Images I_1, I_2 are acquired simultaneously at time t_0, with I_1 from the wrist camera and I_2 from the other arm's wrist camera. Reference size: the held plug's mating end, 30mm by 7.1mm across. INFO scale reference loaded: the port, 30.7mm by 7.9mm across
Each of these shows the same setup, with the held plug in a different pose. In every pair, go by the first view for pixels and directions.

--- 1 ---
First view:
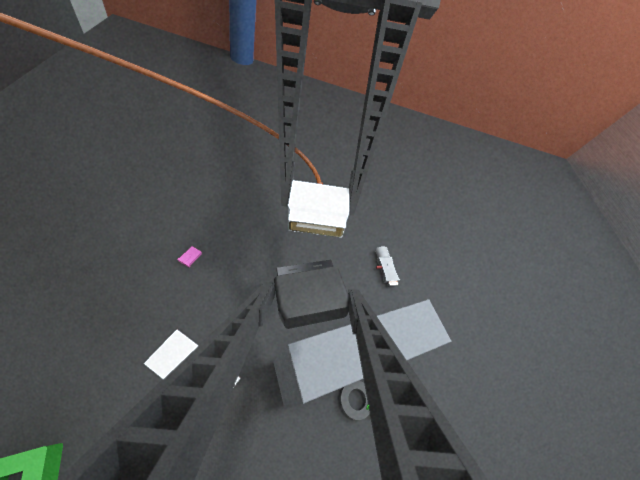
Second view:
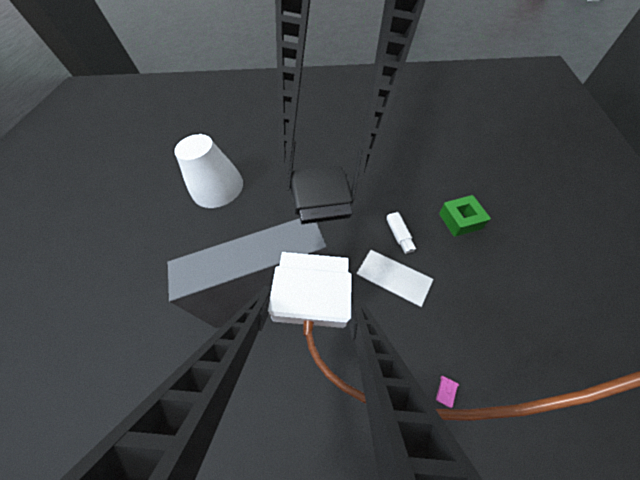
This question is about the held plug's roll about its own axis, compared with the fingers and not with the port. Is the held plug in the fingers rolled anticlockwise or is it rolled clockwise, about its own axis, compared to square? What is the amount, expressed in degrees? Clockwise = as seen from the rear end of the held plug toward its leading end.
1° anticlockwise
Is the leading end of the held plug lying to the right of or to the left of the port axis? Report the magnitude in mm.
4.5 mm left
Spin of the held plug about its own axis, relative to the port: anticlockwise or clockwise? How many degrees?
4° anticlockwise
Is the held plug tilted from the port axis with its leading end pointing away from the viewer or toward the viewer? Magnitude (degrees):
14° away
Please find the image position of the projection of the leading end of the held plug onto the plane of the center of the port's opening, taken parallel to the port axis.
(308, 227)
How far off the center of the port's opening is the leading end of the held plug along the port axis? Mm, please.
26.9 mm

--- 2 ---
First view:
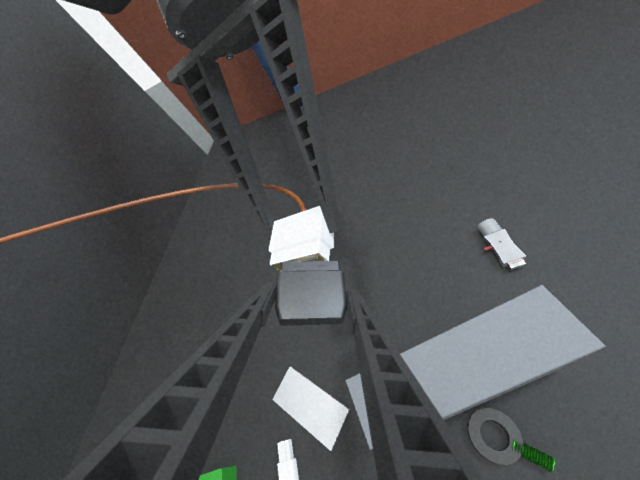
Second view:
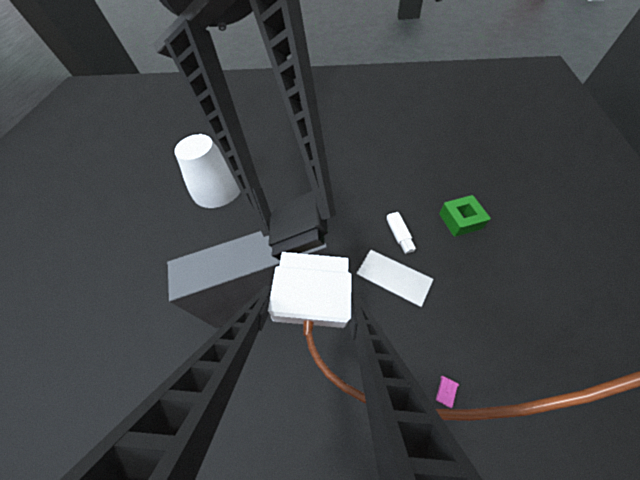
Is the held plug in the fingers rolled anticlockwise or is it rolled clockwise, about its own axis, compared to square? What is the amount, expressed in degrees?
0°
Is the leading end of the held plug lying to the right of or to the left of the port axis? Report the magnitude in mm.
6.5 mm right
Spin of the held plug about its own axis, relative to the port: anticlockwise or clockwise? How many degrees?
34° clockwise
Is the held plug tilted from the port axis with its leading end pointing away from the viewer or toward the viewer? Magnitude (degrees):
4° away
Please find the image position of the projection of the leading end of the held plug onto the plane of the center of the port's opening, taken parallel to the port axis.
(310, 258)
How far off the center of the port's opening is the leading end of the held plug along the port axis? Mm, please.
3.7 mm

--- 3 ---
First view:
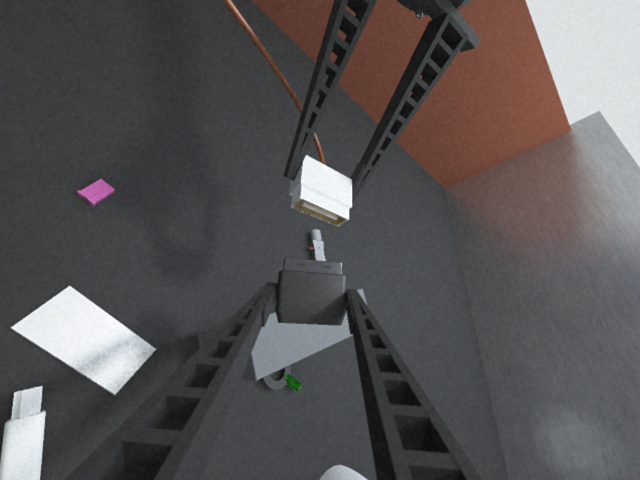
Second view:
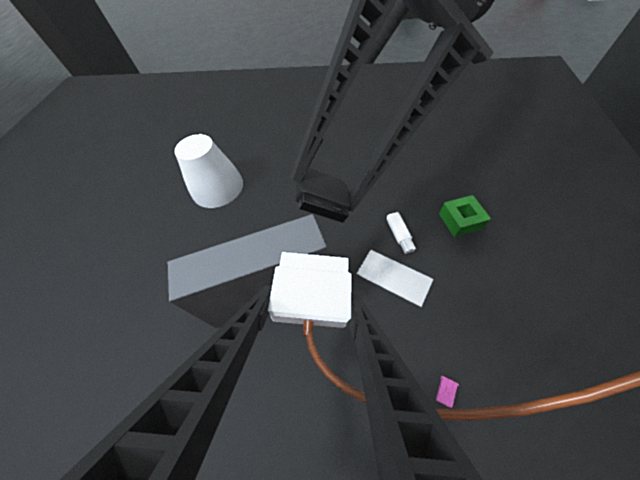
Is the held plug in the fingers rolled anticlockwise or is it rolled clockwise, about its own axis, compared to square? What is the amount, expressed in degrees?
9° clockwise
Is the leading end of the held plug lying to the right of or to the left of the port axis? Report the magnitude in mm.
2.5 mm left
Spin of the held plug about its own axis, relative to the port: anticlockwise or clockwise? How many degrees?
23° anticlockwise
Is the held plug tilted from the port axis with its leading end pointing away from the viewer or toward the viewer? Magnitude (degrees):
10° toward
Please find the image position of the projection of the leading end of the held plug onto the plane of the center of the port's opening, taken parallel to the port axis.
(316, 211)
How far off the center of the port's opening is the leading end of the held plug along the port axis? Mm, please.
31.6 mm

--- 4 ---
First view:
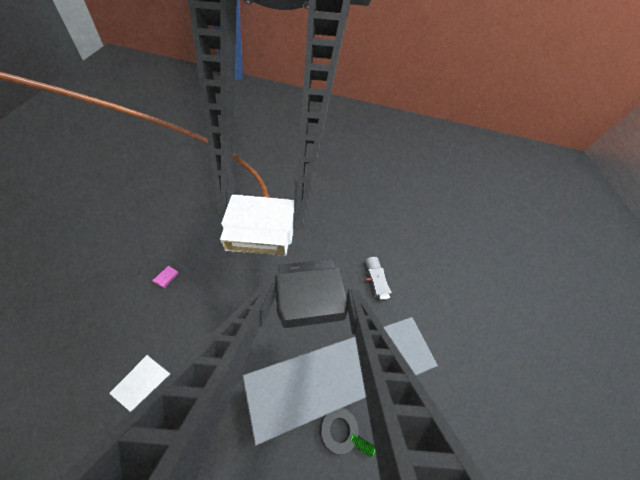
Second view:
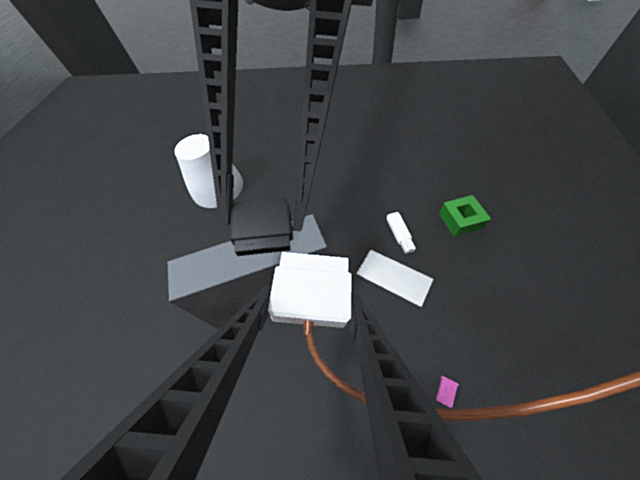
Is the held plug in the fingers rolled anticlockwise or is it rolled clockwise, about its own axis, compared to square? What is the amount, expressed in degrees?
1° anticlockwise
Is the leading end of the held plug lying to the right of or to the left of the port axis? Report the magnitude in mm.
29.3 mm right
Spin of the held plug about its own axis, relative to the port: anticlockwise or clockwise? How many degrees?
0°
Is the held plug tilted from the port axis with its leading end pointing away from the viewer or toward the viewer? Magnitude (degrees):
7° away
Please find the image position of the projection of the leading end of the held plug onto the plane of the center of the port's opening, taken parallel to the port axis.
(307, 257)
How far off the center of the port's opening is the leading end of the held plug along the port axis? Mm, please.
5.1 mm

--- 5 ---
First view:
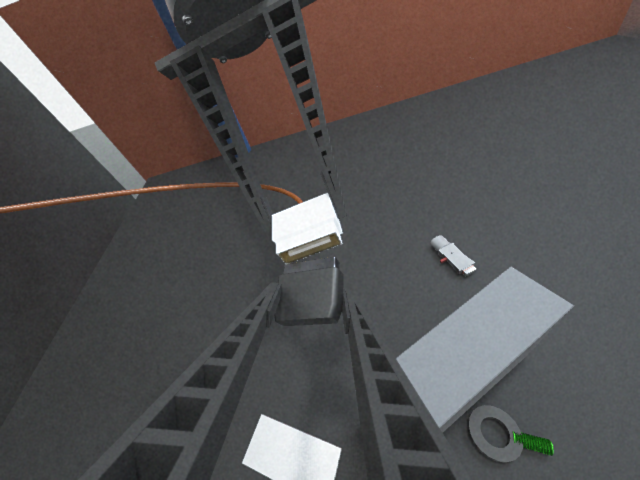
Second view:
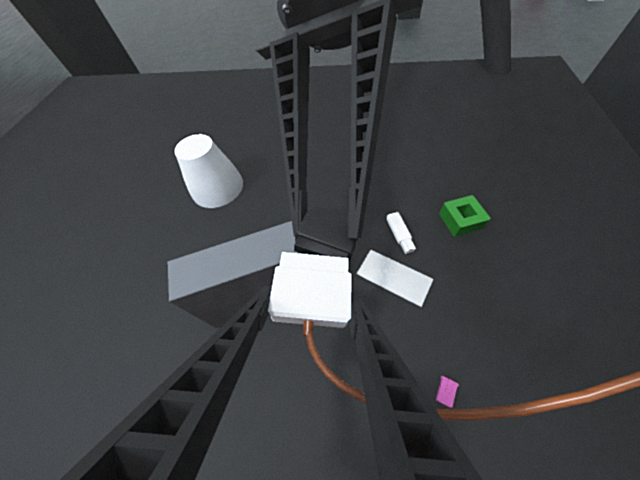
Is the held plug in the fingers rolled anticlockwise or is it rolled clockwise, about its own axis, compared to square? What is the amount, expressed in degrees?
28° anticlockwise
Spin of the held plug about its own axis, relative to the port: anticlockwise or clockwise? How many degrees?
4° anticlockwise
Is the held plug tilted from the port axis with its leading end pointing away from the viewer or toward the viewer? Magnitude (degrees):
11° toward
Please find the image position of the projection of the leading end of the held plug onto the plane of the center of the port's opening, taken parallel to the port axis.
(310, 256)
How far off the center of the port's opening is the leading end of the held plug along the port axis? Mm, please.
5.1 mm
